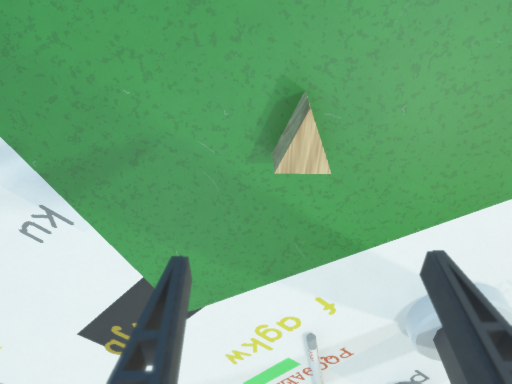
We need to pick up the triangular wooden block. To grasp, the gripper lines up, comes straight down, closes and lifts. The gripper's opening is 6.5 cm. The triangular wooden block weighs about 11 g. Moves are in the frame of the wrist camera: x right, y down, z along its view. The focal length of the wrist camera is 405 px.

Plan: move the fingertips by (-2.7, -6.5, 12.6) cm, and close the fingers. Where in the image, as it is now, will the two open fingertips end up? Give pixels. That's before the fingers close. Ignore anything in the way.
(179, 118) and (289, 116)

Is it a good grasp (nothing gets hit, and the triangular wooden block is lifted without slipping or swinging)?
No.
